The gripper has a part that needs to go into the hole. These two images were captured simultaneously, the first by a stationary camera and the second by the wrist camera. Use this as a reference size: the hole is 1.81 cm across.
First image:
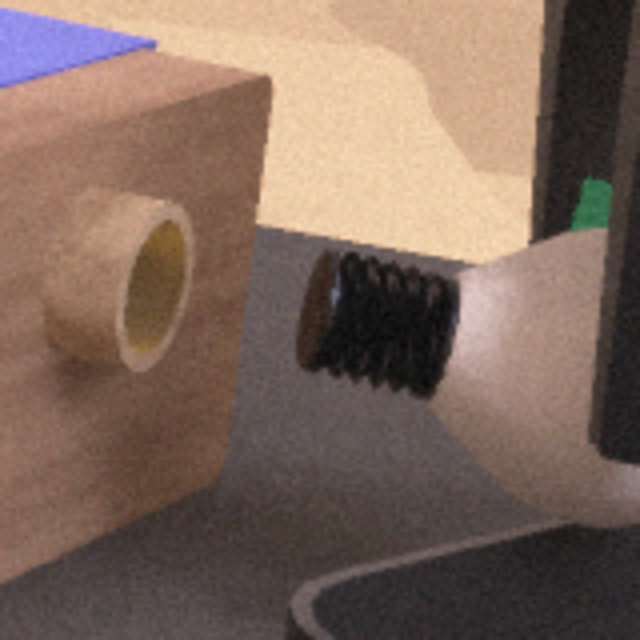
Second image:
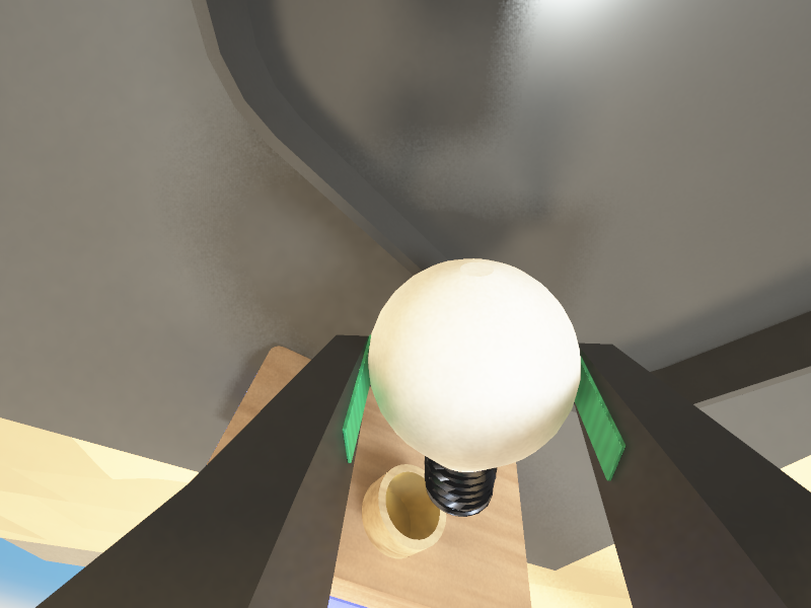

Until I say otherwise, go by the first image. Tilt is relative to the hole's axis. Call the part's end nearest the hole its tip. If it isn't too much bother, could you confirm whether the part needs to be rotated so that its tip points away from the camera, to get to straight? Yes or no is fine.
Yes

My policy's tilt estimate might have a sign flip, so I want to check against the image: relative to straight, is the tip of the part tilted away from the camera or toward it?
The tip is tilted toward the camera.
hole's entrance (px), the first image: [155, 287]
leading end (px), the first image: [314, 307]
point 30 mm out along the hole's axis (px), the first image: [365, 338]
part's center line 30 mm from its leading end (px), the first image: [536, 361]
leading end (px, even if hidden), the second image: [458, 485]
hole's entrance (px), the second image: [413, 504]
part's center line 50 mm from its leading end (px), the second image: [473, 312]
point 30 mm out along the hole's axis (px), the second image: [477, 464]
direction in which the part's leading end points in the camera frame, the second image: [0.03, 0.85, 0.52]
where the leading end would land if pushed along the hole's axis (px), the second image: [412, 512]
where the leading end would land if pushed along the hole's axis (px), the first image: [158, 270]

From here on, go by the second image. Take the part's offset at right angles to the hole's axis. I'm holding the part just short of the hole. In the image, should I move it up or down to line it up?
up

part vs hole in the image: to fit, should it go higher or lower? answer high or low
high
